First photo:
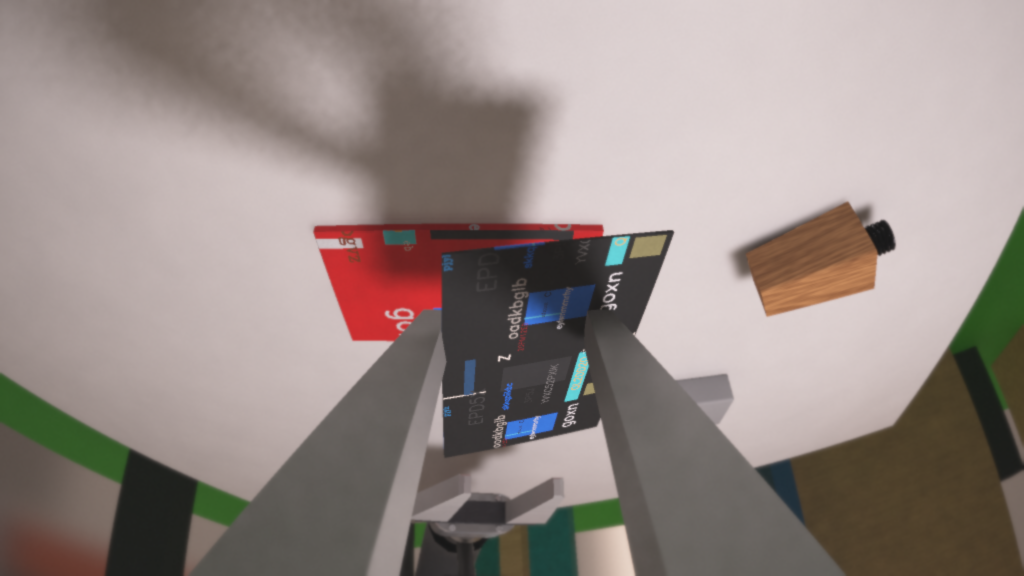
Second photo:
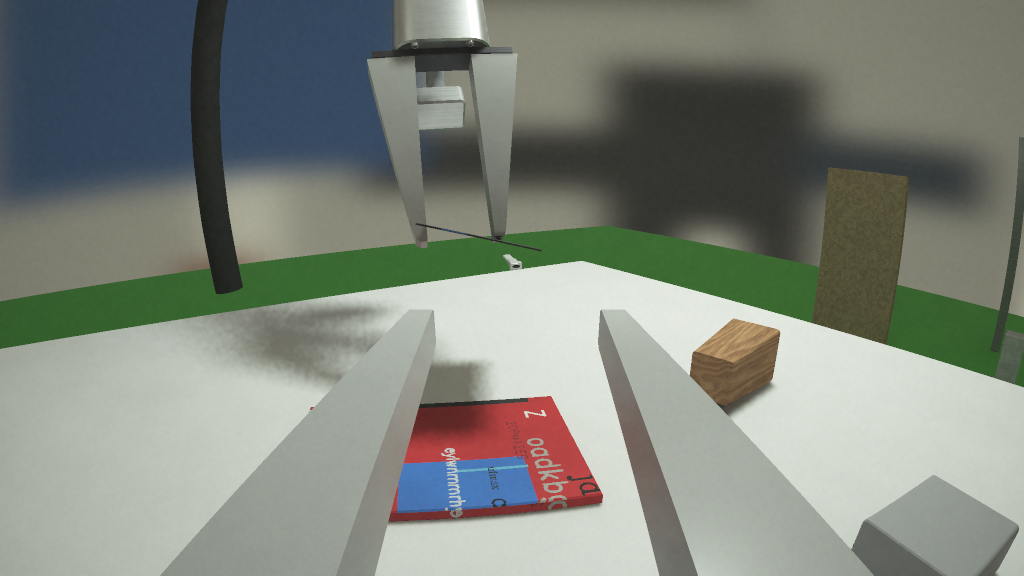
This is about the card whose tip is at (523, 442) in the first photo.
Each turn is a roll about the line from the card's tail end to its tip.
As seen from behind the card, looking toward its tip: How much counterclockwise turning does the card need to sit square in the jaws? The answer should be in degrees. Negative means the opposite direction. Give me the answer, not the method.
-16
